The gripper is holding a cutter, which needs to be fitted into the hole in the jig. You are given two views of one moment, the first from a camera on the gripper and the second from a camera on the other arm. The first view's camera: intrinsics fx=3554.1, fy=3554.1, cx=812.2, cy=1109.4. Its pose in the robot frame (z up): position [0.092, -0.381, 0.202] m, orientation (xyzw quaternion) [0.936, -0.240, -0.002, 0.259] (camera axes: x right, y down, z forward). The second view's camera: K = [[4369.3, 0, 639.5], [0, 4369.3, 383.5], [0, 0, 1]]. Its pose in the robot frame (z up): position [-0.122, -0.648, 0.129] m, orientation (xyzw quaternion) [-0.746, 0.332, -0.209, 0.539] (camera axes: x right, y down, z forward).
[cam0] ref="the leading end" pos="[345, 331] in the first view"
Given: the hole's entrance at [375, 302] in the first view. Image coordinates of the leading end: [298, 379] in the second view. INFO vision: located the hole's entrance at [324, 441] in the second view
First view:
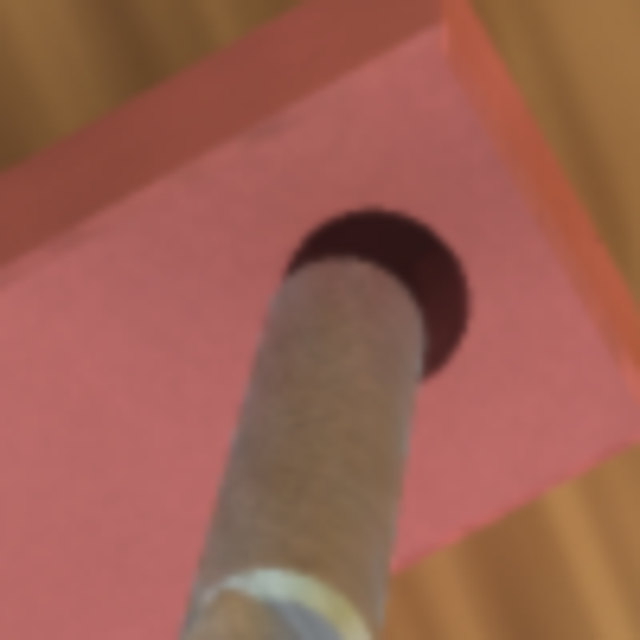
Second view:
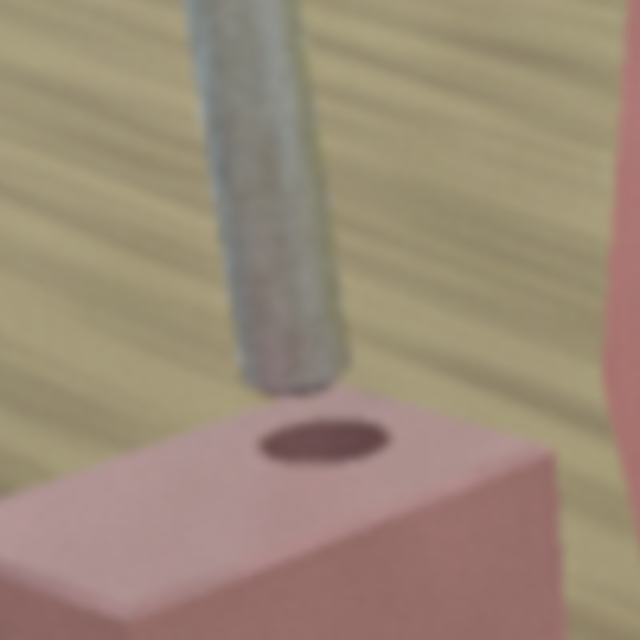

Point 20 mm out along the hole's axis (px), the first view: [382, 428]
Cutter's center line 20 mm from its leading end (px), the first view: [313, 483]
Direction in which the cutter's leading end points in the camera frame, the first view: [-0.04, -0.53, 0.85]
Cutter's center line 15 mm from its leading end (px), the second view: [268, 180]
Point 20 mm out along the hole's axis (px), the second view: [304, 171]
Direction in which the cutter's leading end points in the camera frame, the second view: [0.11, 0.91, 0.39]
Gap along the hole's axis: 5 mm
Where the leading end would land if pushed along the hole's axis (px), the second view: [303, 444]
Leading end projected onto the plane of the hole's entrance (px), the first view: [344, 302]

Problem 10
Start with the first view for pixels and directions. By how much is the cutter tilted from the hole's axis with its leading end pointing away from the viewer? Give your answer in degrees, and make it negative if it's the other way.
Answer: -3

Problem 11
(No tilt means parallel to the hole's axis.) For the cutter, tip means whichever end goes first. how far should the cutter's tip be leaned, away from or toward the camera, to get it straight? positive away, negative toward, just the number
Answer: +3°

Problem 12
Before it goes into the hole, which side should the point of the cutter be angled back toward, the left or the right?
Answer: It should be angled back toward the left.

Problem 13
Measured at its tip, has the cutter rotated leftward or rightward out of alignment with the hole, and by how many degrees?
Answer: Rightward, 5°

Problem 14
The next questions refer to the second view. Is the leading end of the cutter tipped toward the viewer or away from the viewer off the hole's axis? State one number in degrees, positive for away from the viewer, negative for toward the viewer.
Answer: 4

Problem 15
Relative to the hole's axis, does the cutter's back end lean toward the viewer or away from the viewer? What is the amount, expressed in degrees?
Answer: 4° toward
